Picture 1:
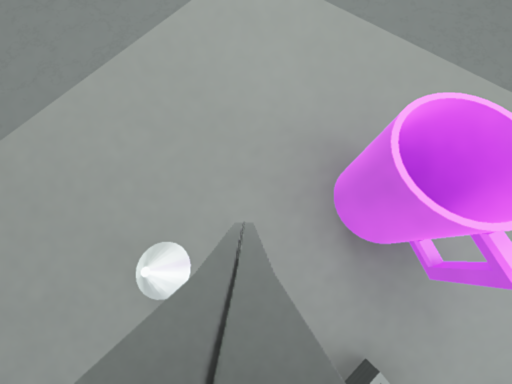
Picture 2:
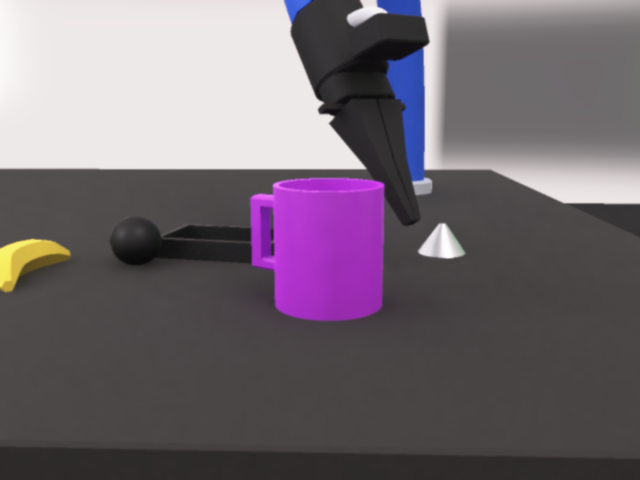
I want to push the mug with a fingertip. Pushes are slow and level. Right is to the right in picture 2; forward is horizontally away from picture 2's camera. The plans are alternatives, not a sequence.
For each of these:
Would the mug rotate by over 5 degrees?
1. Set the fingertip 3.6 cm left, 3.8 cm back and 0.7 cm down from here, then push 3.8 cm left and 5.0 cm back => No.
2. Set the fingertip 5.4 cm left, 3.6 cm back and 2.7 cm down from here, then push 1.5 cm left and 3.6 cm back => No.
